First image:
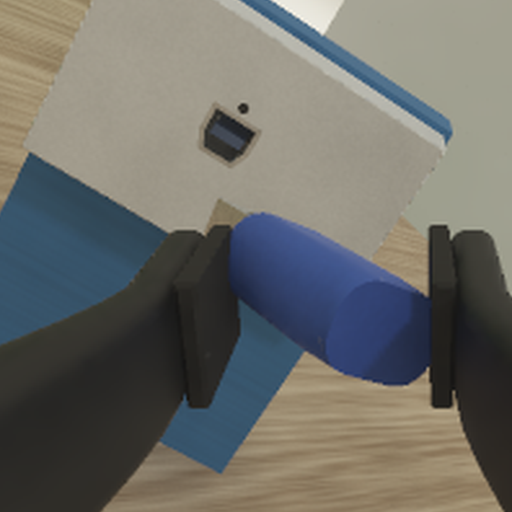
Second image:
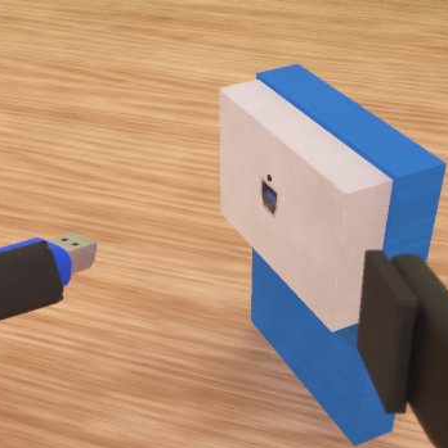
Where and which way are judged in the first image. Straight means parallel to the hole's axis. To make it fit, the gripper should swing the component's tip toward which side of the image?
Right
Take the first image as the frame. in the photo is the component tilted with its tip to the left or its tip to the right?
left
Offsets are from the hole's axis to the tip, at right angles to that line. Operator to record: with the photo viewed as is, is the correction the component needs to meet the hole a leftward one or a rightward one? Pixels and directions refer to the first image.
Leftward
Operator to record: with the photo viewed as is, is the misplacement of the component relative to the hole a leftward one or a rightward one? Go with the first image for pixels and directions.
Rightward
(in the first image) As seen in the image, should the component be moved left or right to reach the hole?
Left
